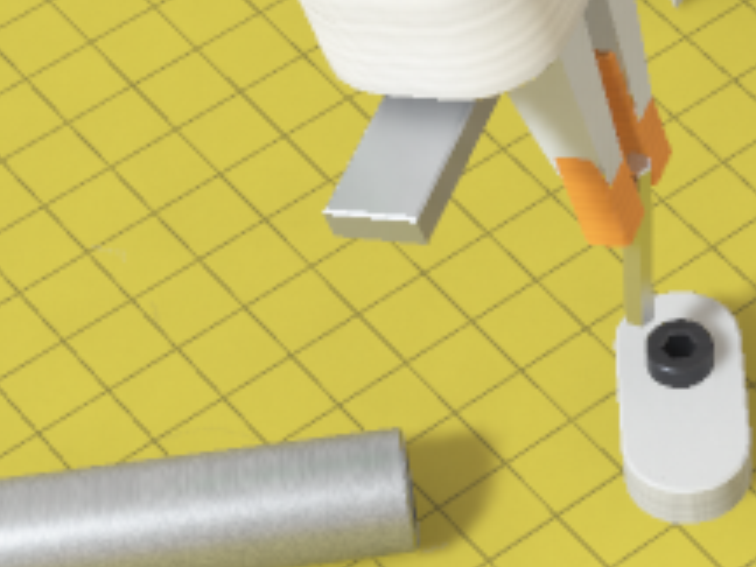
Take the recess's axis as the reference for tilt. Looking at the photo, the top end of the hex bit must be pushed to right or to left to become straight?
left
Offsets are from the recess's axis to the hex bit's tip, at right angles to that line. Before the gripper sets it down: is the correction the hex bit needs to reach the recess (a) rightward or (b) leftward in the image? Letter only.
a
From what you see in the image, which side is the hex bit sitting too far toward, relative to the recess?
The left
